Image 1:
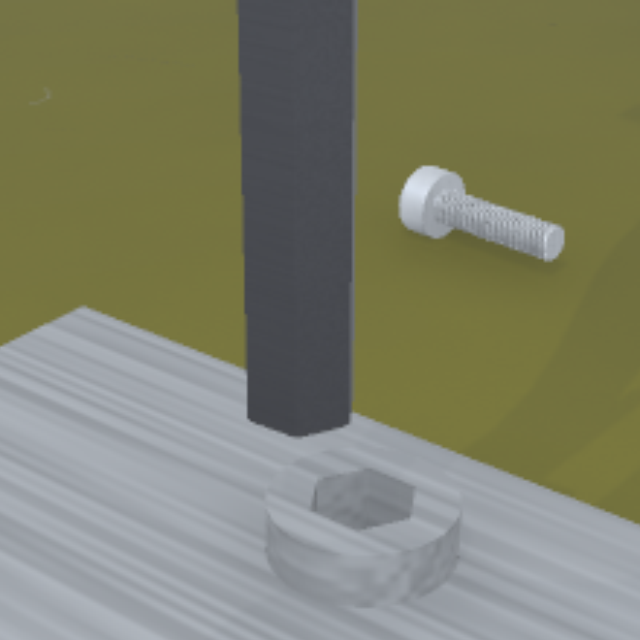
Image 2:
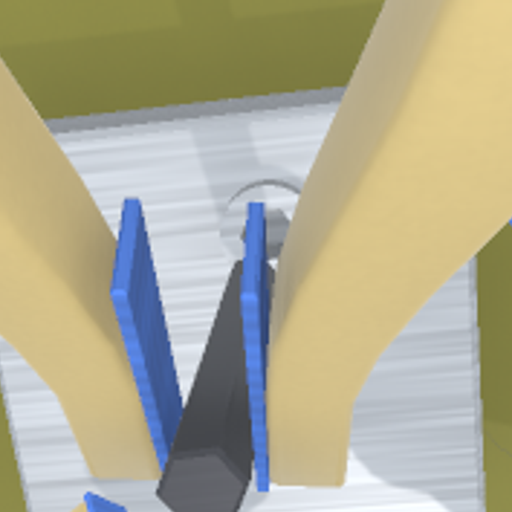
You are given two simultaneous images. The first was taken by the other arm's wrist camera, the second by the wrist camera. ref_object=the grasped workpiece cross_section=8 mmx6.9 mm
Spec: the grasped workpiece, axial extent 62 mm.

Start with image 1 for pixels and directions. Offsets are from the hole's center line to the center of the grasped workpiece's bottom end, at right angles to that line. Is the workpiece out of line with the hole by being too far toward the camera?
Yes

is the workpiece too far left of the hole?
yes
